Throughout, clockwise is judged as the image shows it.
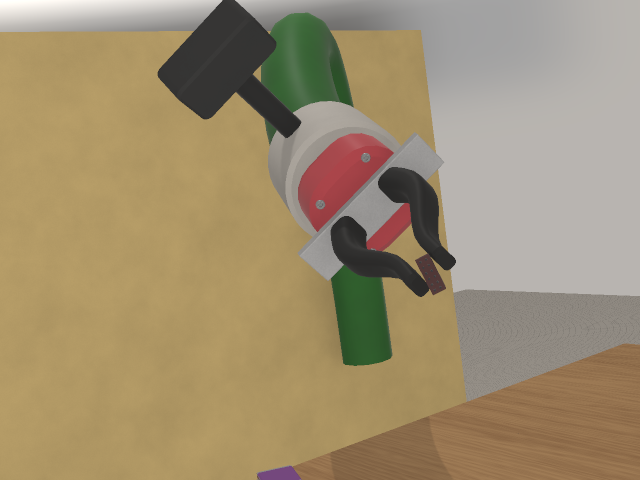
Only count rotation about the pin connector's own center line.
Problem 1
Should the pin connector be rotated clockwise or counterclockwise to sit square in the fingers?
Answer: counterclockwise

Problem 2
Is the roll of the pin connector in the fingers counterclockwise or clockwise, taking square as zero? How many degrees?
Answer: clockwise, 18 deg
